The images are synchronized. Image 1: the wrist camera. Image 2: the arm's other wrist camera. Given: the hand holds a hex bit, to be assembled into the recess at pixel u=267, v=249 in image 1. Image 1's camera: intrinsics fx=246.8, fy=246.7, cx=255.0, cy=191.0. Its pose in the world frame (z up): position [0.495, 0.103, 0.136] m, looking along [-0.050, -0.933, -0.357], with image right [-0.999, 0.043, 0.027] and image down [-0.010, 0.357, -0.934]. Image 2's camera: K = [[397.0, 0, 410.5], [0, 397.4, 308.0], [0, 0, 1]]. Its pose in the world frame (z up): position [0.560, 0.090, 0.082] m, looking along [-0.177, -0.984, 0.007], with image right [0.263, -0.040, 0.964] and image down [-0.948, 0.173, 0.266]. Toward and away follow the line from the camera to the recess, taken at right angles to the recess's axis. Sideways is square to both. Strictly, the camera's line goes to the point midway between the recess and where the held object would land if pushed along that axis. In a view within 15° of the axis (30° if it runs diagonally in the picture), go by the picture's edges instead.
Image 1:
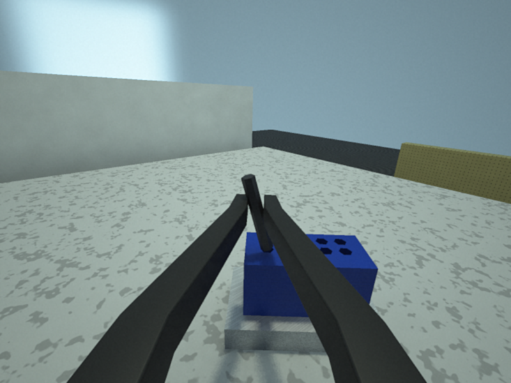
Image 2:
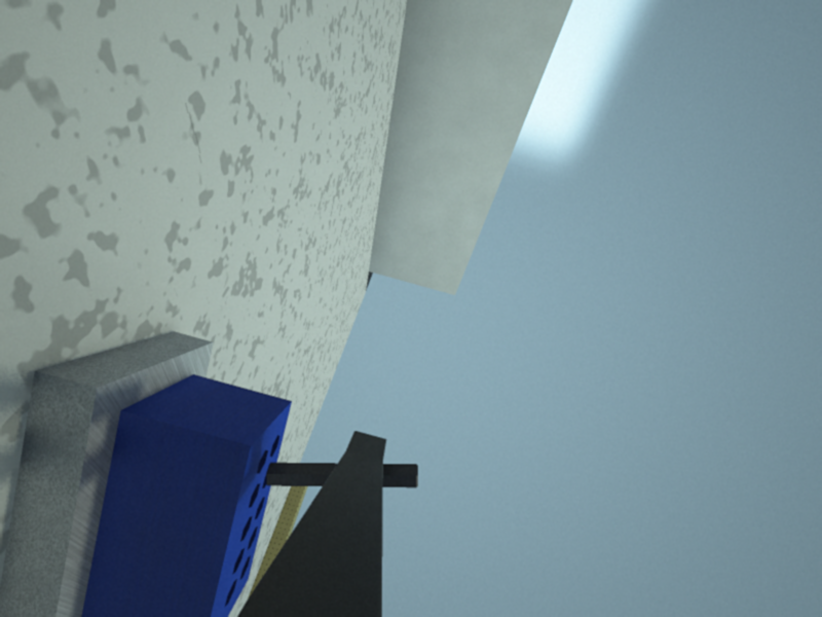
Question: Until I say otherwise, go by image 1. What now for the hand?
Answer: Swing the hex bit's back end 15° to the right, pivoting on its tip. Shift the hex bit 5.6 mm further from the camera. Then push it straight in.
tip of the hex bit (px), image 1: (267,248)
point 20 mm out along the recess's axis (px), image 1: (268,219)
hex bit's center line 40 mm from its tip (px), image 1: (249,183)
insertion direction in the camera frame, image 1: [-0.03, 0.93, 0.36]
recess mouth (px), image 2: (262,461)
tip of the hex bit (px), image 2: (269,474)
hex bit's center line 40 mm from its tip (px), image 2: (404,475)
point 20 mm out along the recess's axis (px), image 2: (324,478)
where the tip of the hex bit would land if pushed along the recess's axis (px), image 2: (255,470)
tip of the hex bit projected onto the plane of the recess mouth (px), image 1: (266,254)
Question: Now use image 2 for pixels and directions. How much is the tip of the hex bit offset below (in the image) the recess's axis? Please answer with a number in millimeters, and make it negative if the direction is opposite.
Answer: 2.7
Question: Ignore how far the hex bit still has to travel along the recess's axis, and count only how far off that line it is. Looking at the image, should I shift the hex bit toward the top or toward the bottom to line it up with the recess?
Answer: Shift it toward the top of the image.
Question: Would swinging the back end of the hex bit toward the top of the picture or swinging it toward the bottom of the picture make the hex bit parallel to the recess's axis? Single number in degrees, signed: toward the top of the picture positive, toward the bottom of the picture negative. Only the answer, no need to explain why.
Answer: -13
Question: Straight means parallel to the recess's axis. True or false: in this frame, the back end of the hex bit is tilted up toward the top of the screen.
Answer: True
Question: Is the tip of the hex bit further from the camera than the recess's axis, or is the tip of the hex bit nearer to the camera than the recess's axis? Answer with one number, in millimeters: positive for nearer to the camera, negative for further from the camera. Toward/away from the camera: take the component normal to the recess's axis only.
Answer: 4.9
